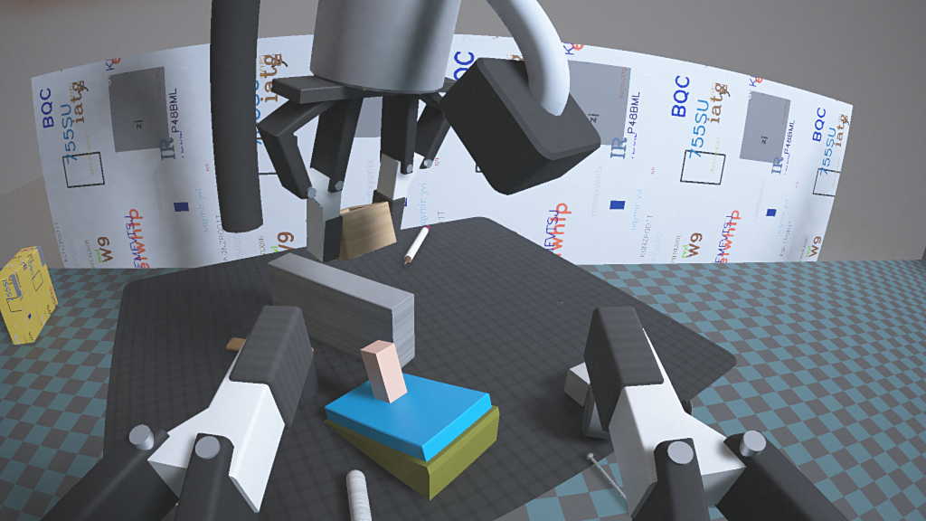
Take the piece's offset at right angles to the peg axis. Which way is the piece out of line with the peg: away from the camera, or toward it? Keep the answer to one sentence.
It is out of line away from the camera.

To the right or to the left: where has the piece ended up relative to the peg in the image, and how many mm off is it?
To the right, 1.6 mm

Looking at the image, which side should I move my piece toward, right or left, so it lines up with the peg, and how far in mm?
Left, 1.6 mm
